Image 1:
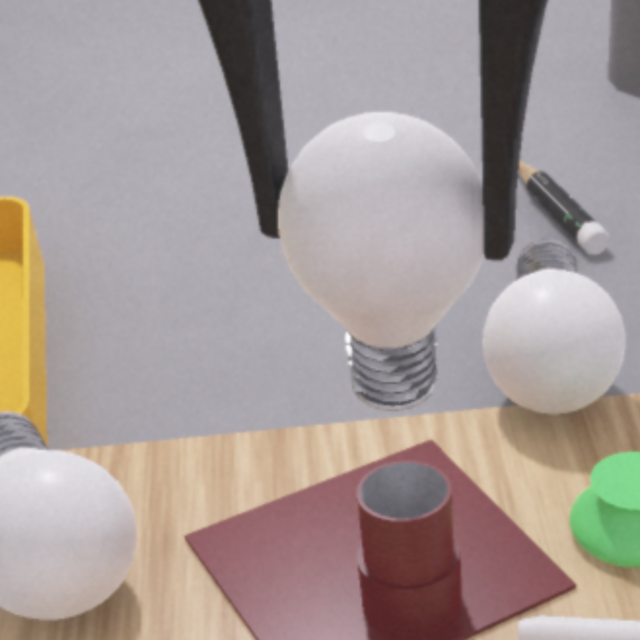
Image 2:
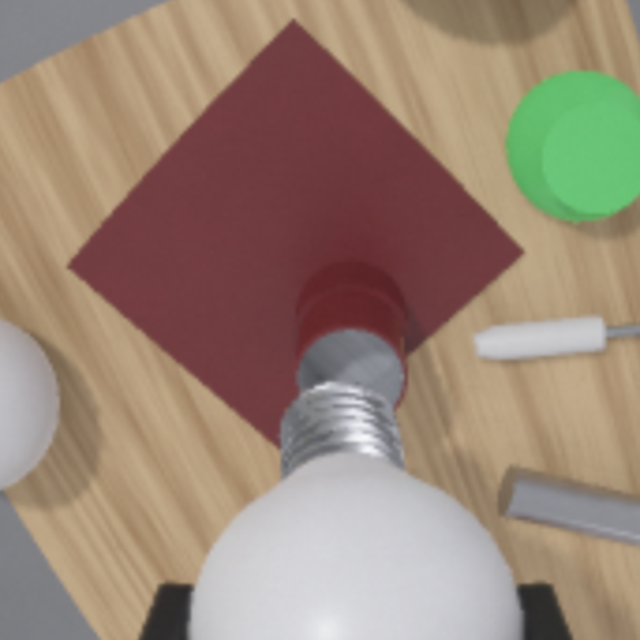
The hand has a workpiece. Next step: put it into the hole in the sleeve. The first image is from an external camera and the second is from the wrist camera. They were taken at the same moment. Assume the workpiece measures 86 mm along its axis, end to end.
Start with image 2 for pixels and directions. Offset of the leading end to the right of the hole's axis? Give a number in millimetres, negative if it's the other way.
-2.4
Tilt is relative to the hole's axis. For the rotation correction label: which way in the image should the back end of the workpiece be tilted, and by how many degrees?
Left, 4°
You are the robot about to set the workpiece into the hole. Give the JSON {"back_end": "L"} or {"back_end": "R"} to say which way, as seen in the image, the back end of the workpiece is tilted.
{"back_end": "R"}
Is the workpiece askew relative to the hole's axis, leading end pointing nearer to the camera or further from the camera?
nearer
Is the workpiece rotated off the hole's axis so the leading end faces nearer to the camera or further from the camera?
nearer
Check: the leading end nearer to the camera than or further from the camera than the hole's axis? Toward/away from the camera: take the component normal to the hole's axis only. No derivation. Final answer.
nearer
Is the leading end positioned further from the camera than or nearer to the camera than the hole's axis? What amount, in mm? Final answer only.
nearer, 5.1 mm
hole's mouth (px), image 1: (404, 490)
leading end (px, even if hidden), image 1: (394, 382)
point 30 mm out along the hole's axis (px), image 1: (398, 412)
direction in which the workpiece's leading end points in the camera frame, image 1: [-0.02, 0.64, 0.77]
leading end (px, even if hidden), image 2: (339, 427)
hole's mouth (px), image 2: (350, 379)
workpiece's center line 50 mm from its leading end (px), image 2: (352, 595)
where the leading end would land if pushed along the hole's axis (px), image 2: (341, 360)
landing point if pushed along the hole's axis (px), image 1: (401, 478)
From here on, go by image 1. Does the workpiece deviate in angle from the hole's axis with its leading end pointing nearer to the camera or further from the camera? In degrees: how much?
further, 9°
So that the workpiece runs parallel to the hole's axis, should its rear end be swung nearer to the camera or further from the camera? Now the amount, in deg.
further, 9°
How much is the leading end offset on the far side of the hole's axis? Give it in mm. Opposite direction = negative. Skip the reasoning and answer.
5.5
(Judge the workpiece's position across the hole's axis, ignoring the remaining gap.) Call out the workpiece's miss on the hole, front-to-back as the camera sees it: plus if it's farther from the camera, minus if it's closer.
+5.5 mm
